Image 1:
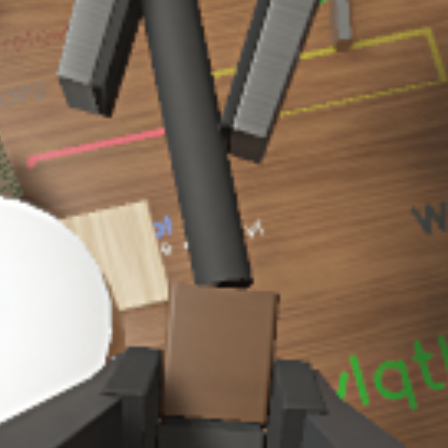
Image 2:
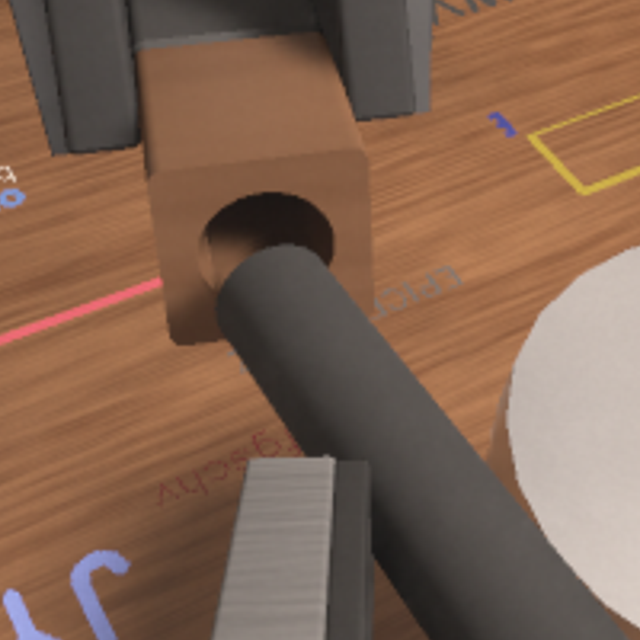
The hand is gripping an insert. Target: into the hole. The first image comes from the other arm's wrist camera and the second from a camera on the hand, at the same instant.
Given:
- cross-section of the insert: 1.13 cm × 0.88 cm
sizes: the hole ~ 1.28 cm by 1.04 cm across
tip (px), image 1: (225, 288)
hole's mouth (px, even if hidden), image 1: (223, 301)
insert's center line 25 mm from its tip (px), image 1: (200, 162)
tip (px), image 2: (272, 297)
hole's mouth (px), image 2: (266, 250)
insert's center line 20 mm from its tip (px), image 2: (369, 428)
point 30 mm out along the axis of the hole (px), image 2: (317, 473)
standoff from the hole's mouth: 3.2 mm
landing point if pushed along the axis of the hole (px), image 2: (268, 276)
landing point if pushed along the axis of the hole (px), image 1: (223, 304)

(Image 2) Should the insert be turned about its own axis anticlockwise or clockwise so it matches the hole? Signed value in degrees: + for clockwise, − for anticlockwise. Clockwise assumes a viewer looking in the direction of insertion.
0

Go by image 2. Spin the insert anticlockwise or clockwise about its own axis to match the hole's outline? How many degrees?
0°

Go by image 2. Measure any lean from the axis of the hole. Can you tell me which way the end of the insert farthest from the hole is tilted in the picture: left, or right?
Right

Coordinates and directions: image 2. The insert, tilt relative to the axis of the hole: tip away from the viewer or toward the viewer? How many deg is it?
toward, 2°

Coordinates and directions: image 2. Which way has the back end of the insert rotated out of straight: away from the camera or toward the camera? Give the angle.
Away from the camera, 2°

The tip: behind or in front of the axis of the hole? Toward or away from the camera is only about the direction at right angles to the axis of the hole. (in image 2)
behind

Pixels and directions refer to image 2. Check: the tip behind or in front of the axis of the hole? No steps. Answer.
behind

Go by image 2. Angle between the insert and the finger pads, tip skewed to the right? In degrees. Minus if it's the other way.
-28

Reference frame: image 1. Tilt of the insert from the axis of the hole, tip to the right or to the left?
right

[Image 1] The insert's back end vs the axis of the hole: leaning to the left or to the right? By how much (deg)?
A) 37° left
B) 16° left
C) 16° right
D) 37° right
B
